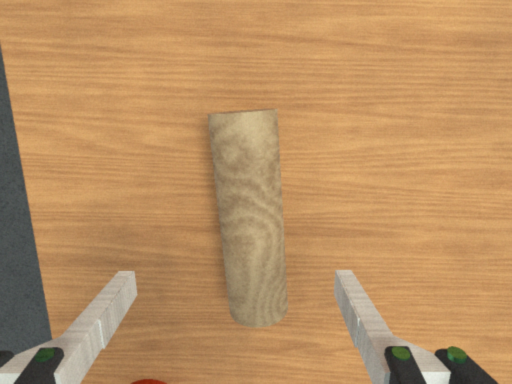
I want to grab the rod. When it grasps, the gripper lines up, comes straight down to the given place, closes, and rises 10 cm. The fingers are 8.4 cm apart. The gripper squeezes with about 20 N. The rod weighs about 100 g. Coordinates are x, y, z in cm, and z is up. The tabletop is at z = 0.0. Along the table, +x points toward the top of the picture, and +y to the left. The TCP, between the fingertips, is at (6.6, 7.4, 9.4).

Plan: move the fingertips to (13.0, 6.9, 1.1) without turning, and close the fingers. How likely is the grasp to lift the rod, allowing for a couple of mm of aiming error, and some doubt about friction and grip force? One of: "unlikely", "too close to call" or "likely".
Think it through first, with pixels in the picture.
Open fingertips: (181, 118) and (317, 117)
Their height above the table: 1.1 cm
Way in: clear.
The fingers overlap it by 3.0 cm from their tips.
Width at the pads: 4.0 cm
Once gripped, the pads press on it head-on.
Weight: about 100 g
Center of mass: (251, 218), 6.4 cm horizontally from the middle of where it's gripped
The pads can hold that.
Answer: likely
